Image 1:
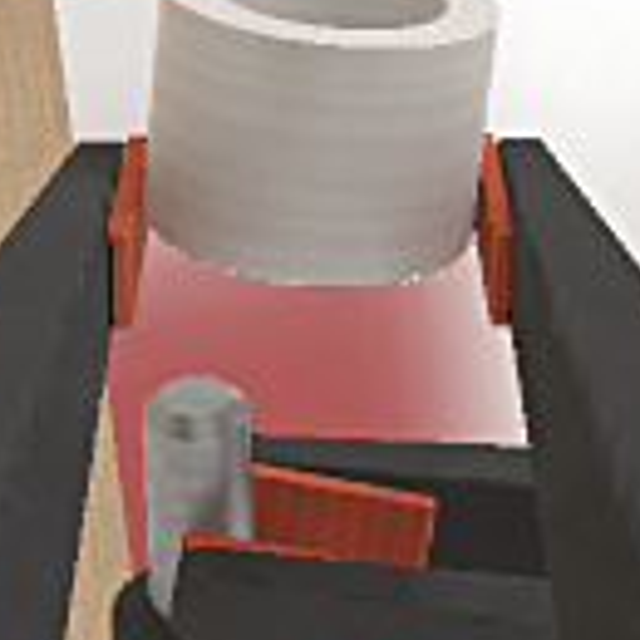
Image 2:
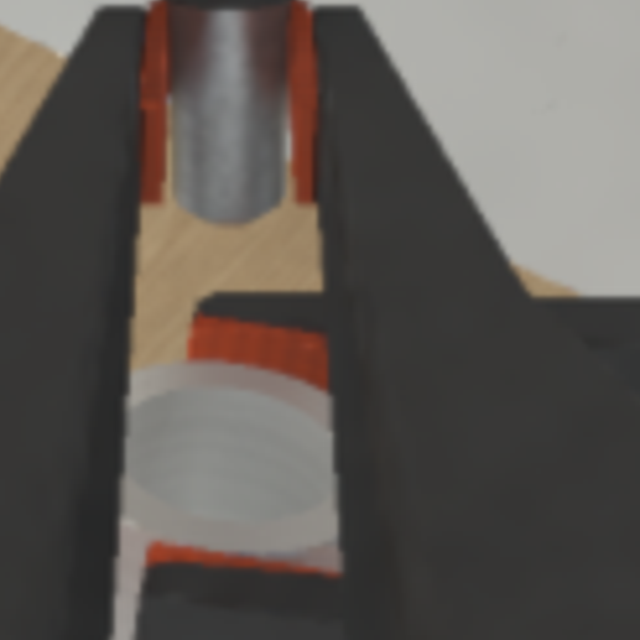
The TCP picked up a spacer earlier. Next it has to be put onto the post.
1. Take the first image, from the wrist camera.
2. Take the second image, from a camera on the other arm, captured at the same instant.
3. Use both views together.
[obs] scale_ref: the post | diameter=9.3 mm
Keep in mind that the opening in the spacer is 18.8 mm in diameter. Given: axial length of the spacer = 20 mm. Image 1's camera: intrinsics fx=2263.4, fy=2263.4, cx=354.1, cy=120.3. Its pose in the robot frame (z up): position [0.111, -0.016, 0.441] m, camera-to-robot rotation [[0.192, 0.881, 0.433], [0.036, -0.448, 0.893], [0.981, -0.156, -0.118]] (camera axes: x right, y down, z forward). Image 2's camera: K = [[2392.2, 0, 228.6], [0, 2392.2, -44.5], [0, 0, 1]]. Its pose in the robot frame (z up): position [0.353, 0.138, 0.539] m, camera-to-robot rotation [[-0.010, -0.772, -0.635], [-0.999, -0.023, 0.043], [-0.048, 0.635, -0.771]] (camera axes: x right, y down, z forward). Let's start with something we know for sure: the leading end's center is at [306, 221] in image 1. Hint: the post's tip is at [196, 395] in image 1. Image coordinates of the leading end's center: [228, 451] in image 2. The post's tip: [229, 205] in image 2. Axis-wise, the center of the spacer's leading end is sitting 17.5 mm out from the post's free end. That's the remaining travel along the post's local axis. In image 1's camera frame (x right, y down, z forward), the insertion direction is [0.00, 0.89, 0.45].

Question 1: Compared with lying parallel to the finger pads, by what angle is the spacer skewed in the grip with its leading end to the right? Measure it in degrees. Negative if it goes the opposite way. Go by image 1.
-5.9

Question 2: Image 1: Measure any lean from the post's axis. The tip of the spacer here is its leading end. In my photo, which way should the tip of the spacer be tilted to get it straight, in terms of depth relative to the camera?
Away from the camera

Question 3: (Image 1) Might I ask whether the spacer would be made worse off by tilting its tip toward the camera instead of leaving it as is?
Yes

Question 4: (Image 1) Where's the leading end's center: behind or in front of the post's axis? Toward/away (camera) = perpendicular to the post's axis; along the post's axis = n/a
in front

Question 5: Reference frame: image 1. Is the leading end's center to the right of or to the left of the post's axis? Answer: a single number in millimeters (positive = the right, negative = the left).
+9.5

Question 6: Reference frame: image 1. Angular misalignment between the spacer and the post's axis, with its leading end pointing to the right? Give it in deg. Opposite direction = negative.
-6.3

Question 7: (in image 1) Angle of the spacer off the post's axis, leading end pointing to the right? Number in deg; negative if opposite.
-6.3
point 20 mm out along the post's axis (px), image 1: [189, 189]
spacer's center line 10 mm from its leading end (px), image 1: [318, 106]
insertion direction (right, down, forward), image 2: [0.00, -0.88, -0.47]
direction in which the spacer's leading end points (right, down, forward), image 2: [0.13, -0.91, -0.38]
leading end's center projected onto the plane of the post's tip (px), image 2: [228, 274]
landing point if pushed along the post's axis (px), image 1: [307, 401]

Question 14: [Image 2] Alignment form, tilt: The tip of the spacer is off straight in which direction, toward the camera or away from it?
The tip is off straight by 5.4° away from the camera.

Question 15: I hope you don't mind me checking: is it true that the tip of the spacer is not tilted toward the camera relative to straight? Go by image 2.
Yes
